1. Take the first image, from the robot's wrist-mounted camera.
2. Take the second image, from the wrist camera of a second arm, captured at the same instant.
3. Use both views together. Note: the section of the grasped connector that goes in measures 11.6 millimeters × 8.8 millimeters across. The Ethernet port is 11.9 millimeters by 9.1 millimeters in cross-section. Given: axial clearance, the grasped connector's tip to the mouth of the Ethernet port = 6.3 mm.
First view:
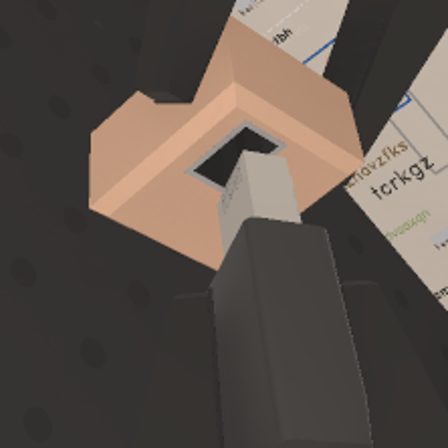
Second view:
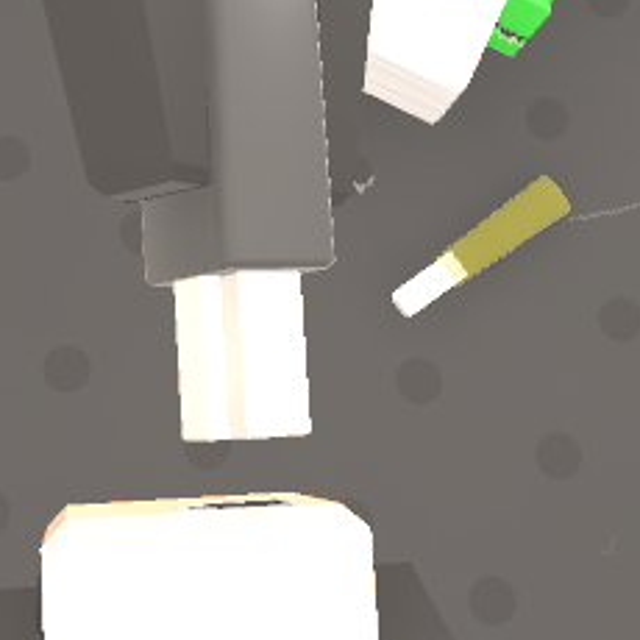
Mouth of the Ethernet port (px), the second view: (247, 504)
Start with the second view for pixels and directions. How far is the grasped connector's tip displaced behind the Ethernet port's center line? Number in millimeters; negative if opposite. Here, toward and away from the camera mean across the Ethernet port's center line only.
-2
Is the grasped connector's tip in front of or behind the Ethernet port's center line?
In front
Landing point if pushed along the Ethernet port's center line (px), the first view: (246, 149)
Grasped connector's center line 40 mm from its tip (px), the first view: (293, 430)
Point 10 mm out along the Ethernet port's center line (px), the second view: (241, 397)
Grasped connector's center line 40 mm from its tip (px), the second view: (221, 20)
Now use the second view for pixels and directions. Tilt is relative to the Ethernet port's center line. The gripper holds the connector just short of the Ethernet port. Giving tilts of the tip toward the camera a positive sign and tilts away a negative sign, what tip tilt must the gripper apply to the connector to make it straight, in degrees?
+2°
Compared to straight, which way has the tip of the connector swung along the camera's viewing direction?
Away from the camera
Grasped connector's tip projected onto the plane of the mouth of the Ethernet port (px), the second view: (251, 505)
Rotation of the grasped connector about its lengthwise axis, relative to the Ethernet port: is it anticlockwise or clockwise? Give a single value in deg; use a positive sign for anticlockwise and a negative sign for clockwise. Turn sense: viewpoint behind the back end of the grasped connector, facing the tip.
23
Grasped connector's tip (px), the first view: (250, 180)
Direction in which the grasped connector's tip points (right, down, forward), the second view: [0.06, 0.99, -0.13]
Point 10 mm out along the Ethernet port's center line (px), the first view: (242, 208)
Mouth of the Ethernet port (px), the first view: (235, 158)
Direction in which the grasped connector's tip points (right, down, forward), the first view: [-0.14, -0.61, 0.78]
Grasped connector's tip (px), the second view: (247, 437)
